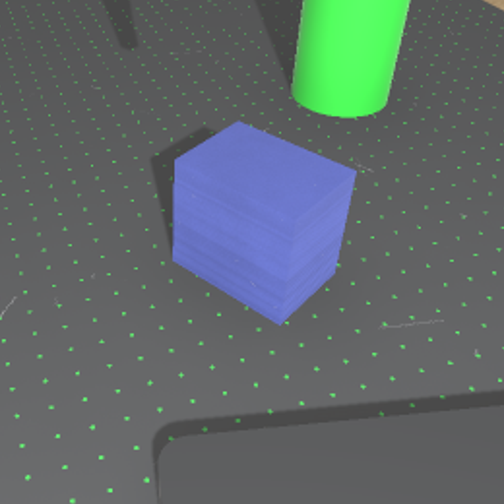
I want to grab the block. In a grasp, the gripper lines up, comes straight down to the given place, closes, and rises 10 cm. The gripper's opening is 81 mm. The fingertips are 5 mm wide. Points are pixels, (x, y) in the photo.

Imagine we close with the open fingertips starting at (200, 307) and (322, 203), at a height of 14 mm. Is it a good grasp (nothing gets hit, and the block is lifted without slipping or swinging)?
Yes
